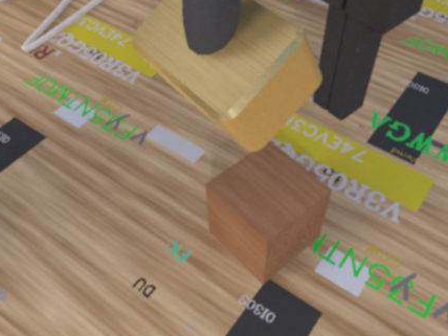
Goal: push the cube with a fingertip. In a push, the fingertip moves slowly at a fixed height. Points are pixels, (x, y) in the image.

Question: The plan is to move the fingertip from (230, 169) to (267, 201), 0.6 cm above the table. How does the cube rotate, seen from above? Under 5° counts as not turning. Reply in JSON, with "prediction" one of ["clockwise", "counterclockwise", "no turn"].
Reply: {"prediction": "clockwise"}
